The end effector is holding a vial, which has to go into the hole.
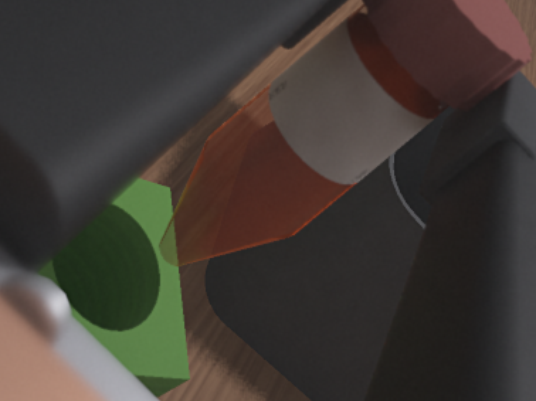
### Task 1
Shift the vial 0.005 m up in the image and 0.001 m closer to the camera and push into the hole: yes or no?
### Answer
No. Swing the vial's rear end 9° down in the image, pivoting on its tip. Then make that move, and push it straight in.
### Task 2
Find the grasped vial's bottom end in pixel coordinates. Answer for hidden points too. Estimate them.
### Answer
(172, 251)
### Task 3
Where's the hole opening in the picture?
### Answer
(108, 263)
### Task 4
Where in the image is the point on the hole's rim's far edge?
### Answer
(149, 240)
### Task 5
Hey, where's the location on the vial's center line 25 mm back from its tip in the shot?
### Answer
(261, 176)
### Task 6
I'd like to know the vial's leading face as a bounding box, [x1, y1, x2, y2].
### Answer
[159, 237, 185, 266]
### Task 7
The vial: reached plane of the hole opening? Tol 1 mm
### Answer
no
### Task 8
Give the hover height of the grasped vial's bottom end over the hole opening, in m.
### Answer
0.013
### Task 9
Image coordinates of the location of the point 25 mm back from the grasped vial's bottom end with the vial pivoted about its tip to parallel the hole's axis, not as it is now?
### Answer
(273, 192)
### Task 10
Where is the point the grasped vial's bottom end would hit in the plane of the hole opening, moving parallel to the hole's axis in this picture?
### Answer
(122, 281)
